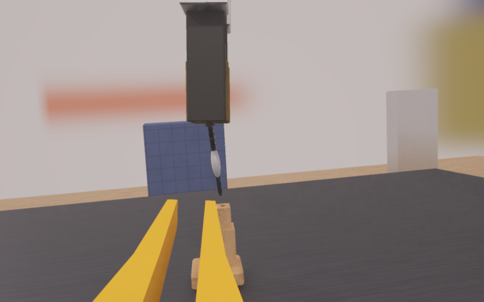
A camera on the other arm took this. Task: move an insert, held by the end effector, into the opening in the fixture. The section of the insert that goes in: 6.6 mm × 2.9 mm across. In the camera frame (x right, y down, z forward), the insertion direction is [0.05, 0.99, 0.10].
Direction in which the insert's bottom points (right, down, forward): [0.13, 0.96, 0.23]
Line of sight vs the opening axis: 76.3°
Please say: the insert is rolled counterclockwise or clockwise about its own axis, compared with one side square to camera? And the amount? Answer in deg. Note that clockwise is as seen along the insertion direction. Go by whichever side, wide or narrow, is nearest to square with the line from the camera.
Unclear from this view: probably between 36.0° clockwise and 12.0° counterclockwise. A closer look or another angle would help.
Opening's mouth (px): (223, 205)
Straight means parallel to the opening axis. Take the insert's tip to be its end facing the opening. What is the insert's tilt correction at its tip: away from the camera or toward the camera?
The tip needs 7.6° toward the camera.
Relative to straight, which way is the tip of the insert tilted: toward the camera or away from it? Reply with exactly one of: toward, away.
away
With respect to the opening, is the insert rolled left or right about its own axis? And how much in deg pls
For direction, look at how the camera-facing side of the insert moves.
Hard to tell from this view: probably between 15.0° left and 32.0° right. I'd look again from closer, or from another side.
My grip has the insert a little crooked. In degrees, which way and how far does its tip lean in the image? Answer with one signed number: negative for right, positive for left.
-4.8°
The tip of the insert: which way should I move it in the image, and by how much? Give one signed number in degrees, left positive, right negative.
4.8°
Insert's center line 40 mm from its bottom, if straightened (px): (217, 136)
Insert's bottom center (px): (220, 195)
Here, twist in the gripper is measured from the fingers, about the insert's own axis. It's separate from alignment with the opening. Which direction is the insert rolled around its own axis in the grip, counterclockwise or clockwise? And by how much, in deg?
Unclear from this view: somewhere between 13.0° clockwise and 35.0° counterclockwise. I'd look again from closer, or from another side.
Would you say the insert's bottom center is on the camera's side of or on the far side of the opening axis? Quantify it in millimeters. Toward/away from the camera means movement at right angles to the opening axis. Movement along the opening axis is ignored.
Unclear from this view: somewhere between 9.0 mm to the camera's side and 4.0 mm to the far side. I'd look again from closer, or from another side.
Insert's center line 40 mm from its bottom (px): (212, 137)
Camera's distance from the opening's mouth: 27.4 cm
